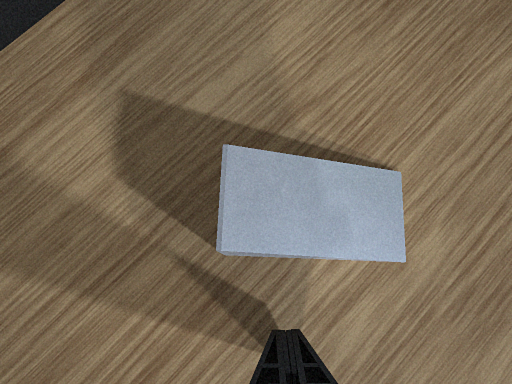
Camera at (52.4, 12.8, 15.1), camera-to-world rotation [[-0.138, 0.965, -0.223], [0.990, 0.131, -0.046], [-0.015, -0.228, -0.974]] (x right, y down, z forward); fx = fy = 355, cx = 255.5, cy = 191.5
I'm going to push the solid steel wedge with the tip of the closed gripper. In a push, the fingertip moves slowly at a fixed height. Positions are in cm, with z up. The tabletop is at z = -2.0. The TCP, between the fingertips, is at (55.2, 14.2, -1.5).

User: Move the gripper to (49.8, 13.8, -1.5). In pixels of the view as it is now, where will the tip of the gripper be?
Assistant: (290, 220)

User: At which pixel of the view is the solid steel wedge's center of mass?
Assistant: (291, 208)

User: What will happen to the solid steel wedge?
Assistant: It slides along with almost no turn.

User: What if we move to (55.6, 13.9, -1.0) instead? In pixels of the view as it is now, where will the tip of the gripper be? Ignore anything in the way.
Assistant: (277, 354)

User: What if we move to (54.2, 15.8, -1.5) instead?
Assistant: (323, 325)
